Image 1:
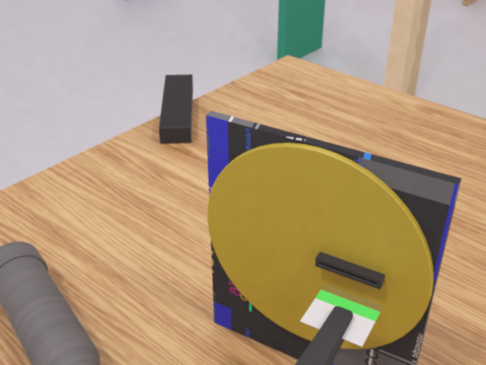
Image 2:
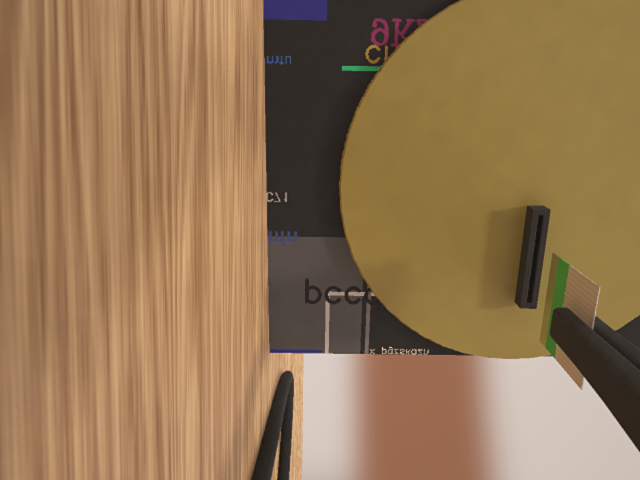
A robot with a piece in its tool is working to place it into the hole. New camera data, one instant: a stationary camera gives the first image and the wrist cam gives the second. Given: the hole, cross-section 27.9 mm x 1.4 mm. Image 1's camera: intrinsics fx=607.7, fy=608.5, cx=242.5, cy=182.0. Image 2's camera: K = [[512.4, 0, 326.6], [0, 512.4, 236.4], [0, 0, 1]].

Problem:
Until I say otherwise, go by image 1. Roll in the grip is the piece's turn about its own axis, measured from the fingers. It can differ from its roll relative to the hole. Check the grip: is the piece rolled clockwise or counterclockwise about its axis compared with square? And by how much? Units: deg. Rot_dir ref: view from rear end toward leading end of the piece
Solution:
0°

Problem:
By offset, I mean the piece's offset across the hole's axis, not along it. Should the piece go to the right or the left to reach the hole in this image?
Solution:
The left
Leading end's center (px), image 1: (353, 295)
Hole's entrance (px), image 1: (347, 273)
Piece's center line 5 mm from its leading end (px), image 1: (348, 302)
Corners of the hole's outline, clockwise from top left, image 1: (319, 262), (377, 283), (376, 285), (318, 264)
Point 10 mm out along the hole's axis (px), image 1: (338, 286)
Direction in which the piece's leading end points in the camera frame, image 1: [0.50, -0.49, 0.72]
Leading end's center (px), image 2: (546, 298)
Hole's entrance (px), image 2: (535, 260)
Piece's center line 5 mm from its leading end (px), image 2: (554, 305)
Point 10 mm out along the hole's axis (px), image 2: (549, 272)
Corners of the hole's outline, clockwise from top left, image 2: (538, 215), (543, 215), (531, 303), (526, 303)
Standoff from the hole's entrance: 11.4 mm
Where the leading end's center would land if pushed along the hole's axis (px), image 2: (531, 283)
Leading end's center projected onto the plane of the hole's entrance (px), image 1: (362, 279)
